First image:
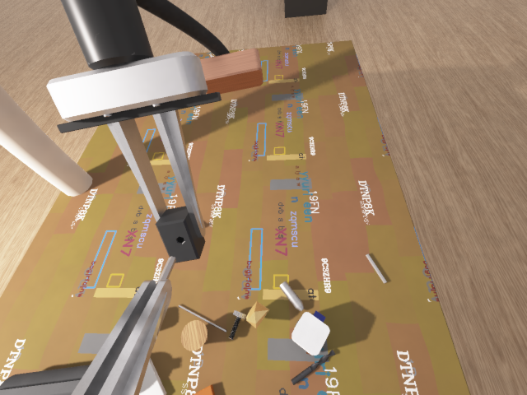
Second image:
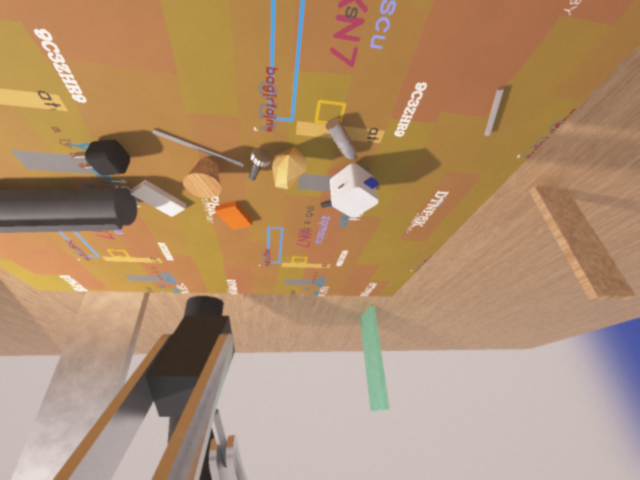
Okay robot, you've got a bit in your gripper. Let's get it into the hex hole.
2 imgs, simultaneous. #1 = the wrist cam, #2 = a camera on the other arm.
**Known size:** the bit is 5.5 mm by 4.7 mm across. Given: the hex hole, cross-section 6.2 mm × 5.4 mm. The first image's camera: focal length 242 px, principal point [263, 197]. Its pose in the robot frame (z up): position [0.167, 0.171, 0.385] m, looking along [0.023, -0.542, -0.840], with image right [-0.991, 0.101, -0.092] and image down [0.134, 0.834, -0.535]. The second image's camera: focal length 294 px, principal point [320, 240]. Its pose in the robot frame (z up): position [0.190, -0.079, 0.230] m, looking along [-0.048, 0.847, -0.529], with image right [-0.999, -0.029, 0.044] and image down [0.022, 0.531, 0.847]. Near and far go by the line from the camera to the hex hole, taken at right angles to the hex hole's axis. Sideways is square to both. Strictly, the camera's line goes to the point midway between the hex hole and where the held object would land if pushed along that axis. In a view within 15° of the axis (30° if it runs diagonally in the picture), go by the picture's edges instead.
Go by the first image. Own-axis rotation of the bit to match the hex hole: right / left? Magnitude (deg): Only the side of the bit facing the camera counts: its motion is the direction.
Unclear from this view: somewhere between 32° left and 3° left. I'd look again from closer, or from another side.
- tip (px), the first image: [172, 258]
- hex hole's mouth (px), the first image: [180, 240]
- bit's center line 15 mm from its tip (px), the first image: [166, 273]
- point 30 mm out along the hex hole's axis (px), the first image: [168, 265]
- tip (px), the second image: [213, 412]
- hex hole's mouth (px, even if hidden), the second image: [206, 386]
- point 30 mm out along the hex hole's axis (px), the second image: [215, 424]
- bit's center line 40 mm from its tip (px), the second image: [225, 456]
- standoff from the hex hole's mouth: 21.7 mm
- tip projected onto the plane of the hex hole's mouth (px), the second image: [207, 383]
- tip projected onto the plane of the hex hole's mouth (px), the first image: [181, 241]
